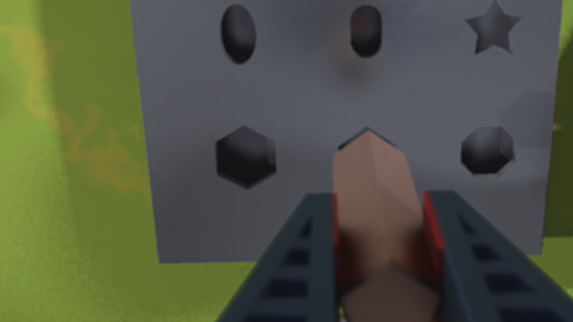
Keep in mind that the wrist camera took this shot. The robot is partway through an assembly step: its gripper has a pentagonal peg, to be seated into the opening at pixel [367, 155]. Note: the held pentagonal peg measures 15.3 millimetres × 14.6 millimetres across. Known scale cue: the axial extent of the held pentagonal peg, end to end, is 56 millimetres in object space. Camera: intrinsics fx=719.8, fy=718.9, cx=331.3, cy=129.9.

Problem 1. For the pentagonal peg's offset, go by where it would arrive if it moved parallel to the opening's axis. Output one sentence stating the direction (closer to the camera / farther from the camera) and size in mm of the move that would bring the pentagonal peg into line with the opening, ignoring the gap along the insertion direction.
Move it 13.7 mm farther from the camera.
